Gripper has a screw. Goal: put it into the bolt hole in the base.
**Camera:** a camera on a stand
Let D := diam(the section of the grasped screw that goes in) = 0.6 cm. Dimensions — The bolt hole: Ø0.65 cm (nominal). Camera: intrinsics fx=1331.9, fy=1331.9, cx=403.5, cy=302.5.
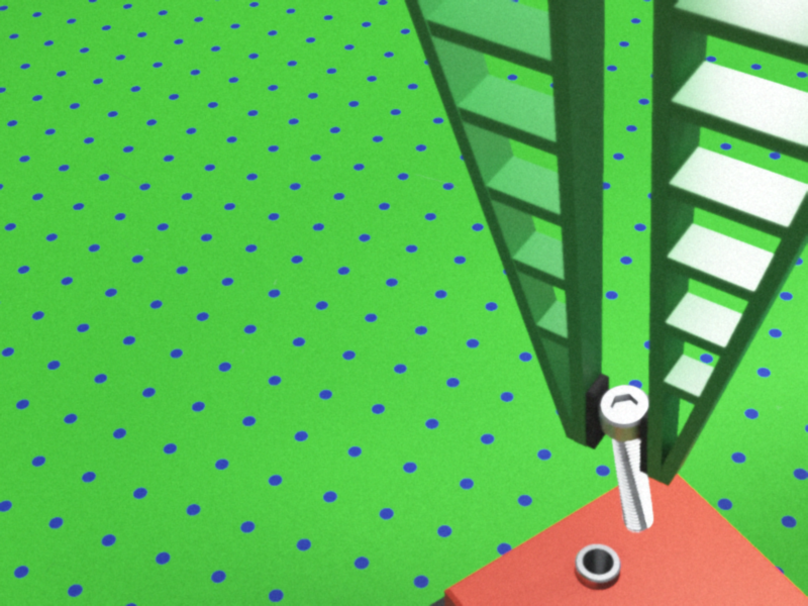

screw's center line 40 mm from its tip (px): [624, 404]
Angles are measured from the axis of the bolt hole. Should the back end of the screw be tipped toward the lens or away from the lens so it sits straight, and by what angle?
Away from the lens, 6°
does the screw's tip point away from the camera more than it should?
yes
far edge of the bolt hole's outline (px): [599, 548]
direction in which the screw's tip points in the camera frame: [0.19, 0.64, 0.75]
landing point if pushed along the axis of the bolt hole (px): [634, 554]
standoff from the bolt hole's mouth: 11.9 mm
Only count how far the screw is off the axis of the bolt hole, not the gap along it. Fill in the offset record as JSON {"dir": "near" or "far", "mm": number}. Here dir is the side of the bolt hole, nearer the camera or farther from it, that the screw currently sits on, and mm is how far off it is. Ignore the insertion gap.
{"dir": "far", "mm": 2.9}
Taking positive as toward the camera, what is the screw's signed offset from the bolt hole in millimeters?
-2.9 mm
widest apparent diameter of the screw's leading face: 29 px
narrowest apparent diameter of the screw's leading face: 25 px
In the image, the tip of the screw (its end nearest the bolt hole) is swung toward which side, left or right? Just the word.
right
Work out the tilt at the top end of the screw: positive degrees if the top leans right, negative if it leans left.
-7°
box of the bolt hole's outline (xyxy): [582, 548, 614, 575]
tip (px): [637, 520]
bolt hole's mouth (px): [598, 561]
